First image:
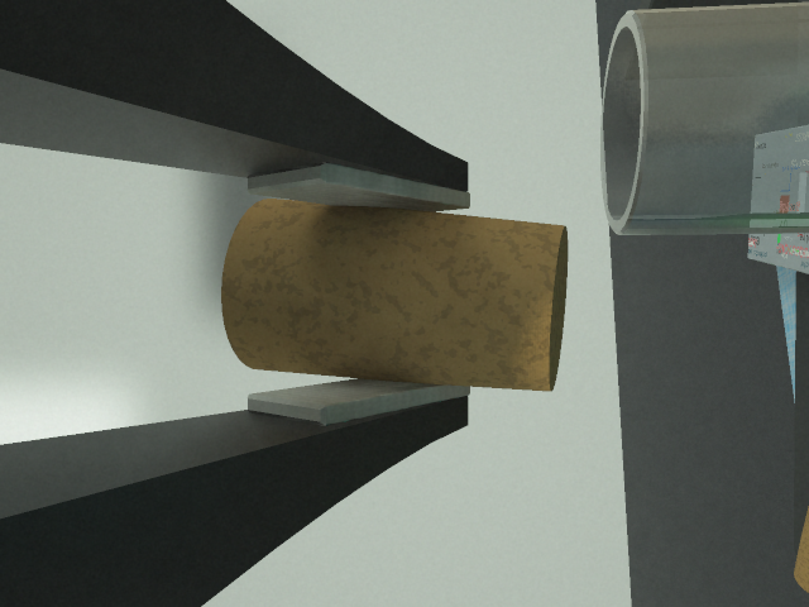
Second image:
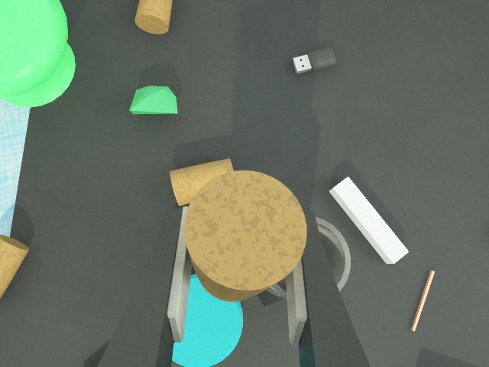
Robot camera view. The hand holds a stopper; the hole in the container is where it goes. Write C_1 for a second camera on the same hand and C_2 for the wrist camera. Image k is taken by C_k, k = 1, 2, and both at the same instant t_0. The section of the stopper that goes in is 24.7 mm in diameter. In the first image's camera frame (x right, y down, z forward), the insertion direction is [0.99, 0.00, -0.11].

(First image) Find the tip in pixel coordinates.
[559, 308]
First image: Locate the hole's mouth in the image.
[618, 126]
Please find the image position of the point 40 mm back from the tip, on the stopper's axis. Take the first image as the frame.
[290, 286]
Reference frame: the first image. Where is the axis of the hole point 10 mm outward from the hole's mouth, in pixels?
[543, 128]
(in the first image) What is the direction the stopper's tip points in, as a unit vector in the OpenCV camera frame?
[0.95, 0.08, -0.30]
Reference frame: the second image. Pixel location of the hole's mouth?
[307, 259]
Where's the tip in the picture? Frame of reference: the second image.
[232, 264]
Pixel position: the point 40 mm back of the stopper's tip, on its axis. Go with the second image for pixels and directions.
[244, 231]
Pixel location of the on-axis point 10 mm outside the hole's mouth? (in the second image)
[312, 259]
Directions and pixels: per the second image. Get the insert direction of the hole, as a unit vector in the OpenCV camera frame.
[-0.01, 0.20, 0.98]
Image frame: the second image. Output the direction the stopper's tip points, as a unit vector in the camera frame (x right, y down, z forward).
[-0.10, 0.38, 0.92]
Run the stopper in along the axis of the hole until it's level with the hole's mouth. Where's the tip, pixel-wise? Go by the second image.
[232, 264]
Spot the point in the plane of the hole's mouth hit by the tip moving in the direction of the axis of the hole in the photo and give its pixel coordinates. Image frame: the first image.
[622, 308]
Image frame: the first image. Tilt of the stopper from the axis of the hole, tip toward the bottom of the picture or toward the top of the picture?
down
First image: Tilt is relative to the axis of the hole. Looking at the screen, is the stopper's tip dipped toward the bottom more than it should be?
Yes
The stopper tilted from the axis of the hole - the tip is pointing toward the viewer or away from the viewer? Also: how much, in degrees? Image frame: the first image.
toward, 11.4°
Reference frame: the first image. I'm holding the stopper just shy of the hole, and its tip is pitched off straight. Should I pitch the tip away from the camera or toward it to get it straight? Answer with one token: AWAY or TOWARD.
AWAY
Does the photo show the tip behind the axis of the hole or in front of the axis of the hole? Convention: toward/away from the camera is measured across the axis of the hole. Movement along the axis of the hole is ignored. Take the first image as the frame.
in front
